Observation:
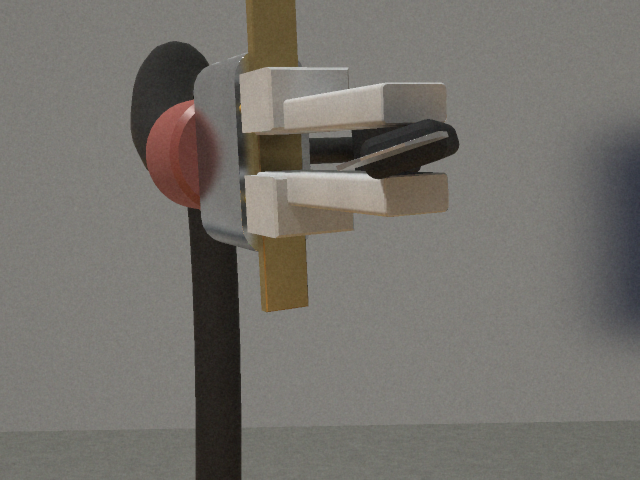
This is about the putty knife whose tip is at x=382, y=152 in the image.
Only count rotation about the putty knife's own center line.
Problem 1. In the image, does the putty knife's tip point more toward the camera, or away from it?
Toward
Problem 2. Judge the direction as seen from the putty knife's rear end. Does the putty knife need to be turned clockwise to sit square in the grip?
No
